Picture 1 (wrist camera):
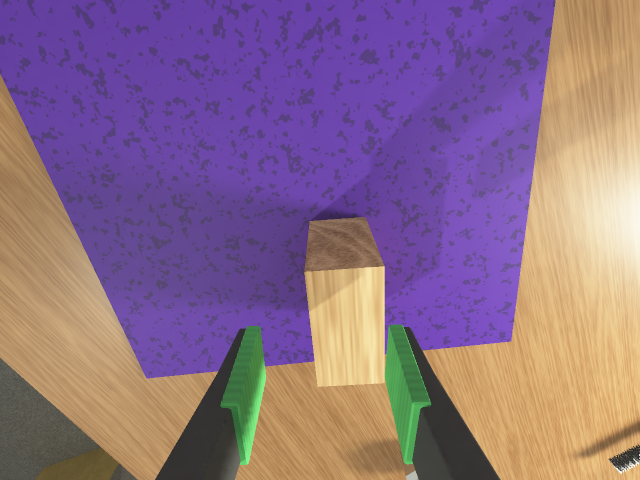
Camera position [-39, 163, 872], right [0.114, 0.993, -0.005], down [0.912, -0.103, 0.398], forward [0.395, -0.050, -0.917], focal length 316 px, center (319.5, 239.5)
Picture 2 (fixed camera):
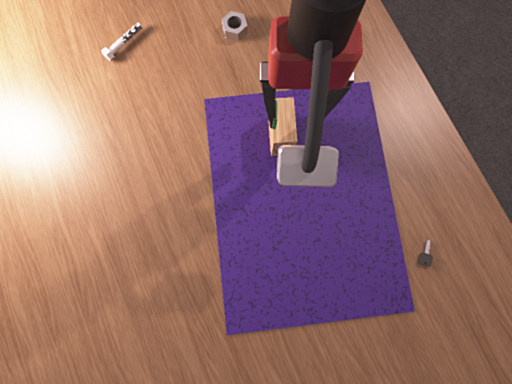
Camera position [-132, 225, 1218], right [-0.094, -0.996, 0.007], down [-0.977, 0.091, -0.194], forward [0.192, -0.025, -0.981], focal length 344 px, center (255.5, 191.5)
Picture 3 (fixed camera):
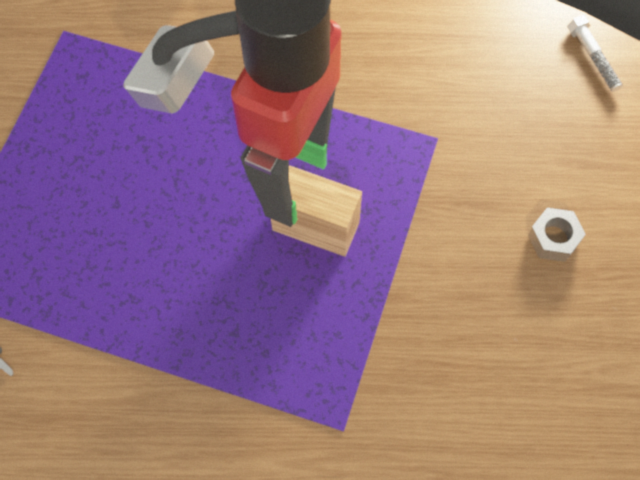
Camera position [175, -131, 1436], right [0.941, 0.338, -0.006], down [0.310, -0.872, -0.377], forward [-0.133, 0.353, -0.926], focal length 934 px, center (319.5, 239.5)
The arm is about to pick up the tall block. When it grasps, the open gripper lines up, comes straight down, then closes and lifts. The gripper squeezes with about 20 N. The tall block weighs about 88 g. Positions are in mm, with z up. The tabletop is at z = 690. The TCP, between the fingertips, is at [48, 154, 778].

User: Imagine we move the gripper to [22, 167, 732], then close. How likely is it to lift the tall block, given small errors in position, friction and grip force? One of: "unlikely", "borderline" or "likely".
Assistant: likely

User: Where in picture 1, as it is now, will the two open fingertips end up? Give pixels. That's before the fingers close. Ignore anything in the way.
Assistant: [295, 239] and [392, 238]

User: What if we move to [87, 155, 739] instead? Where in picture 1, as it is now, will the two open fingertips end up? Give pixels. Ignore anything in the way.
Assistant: [289, 355] and [375, 354]

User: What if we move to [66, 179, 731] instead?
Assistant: [328, 310] and [416, 309]

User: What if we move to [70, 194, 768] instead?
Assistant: [366, 365] and [474, 364]

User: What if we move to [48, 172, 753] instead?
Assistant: [310, 308] and [414, 307]
